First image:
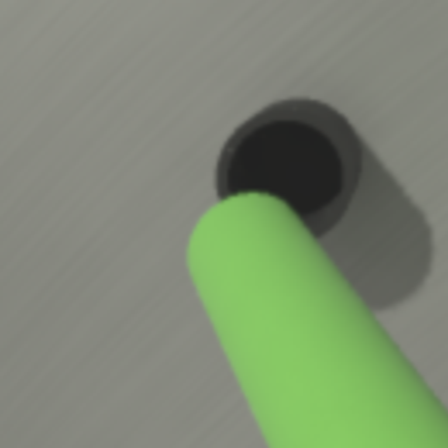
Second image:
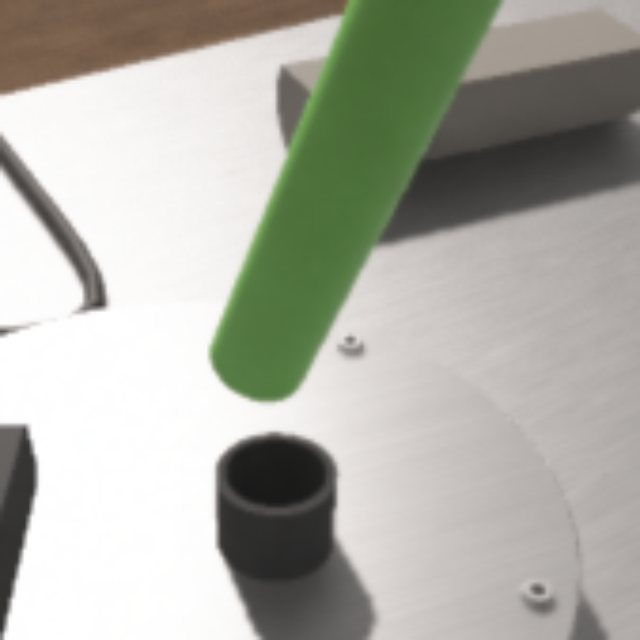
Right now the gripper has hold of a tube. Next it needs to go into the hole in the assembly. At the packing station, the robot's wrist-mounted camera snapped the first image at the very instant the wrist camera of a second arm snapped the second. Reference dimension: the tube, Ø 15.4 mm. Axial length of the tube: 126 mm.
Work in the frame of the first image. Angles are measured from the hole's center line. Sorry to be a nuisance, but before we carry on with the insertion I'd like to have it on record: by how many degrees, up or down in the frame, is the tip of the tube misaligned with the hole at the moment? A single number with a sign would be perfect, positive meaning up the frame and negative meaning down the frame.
+9.1°
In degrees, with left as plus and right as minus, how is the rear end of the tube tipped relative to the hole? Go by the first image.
-19.4°
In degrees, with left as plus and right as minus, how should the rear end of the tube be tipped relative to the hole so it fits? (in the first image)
+19.4°
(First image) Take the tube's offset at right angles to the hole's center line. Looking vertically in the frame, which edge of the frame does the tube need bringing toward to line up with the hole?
The top edge
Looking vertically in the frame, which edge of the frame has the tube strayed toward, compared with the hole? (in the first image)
The bottom edge
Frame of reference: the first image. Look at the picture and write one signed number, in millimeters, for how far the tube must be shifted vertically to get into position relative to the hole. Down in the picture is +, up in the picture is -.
-4.9 mm
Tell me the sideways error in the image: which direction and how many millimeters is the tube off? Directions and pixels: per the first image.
Left, 2.0 mm
